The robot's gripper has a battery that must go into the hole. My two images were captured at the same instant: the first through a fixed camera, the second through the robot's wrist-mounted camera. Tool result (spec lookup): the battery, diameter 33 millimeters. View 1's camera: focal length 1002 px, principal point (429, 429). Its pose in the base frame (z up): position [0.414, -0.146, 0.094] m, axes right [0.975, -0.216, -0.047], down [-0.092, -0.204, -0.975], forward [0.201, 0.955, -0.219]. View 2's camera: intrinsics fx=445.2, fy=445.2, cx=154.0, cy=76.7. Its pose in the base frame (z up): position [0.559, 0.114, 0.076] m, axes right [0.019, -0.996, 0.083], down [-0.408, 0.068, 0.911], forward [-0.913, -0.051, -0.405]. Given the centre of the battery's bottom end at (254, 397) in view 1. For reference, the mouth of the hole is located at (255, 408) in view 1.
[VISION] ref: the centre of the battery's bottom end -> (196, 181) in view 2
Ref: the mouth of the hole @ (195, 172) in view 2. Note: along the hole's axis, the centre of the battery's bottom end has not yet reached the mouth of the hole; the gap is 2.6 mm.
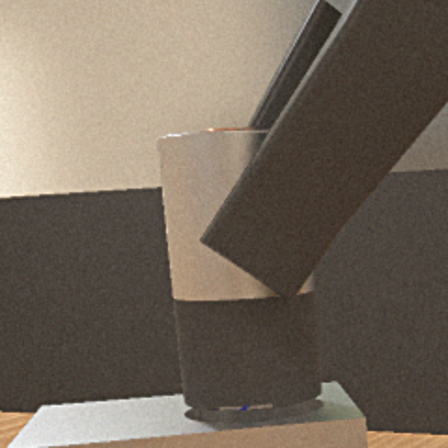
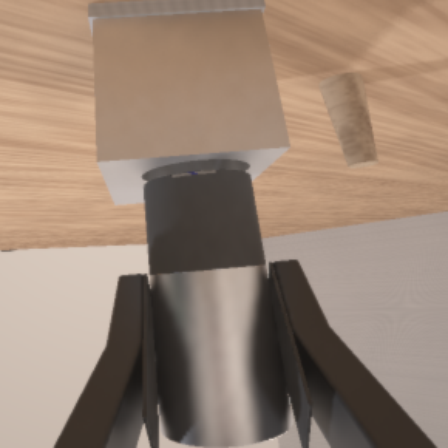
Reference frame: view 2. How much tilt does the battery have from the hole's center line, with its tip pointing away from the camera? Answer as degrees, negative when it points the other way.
0.0
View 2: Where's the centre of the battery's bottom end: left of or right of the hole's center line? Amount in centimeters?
0.0 cm
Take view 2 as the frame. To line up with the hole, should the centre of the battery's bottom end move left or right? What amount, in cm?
0.0 cm
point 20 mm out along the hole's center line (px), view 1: (247, 325)
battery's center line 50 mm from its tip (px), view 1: (235, 185)
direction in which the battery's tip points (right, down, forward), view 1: [0.05, 0.97, 0.22]
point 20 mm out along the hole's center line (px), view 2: (203, 241)
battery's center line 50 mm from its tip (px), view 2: (219, 373)
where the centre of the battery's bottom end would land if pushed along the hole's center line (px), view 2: (195, 172)
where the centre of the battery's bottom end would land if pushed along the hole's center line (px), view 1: (255, 408)
